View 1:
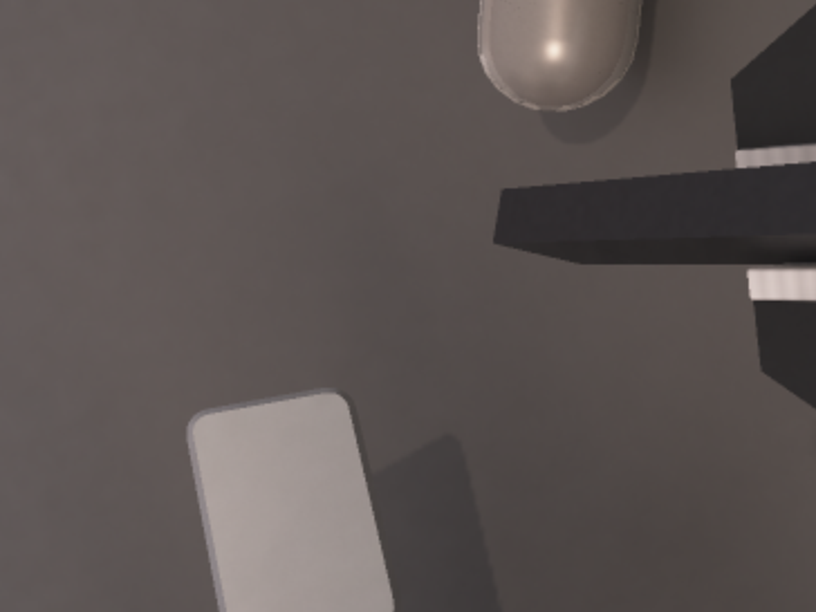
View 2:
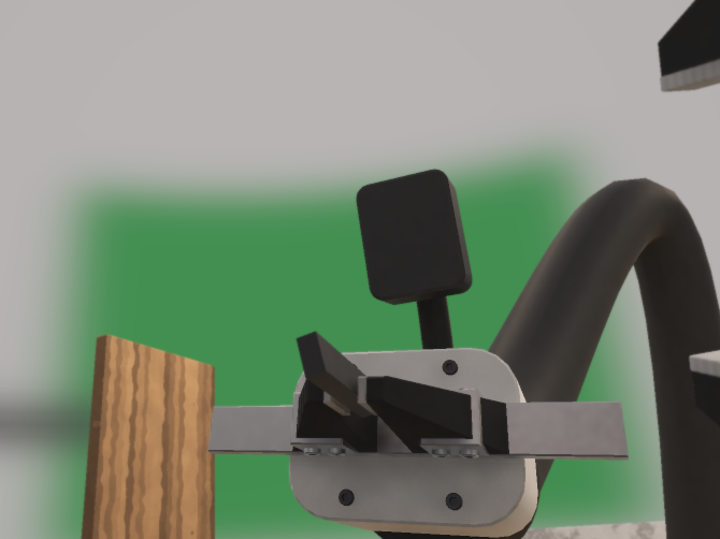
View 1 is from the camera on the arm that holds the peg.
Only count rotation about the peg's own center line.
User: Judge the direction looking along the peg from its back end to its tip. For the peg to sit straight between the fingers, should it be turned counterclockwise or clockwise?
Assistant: Counterclockwise
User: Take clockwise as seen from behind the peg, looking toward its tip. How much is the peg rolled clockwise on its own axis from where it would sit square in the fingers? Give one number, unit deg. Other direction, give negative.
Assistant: 18
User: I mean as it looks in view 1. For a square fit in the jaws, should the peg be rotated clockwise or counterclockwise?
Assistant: Counterclockwise
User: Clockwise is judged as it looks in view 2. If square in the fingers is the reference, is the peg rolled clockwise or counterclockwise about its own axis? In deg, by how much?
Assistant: 18 degrees counterclockwise
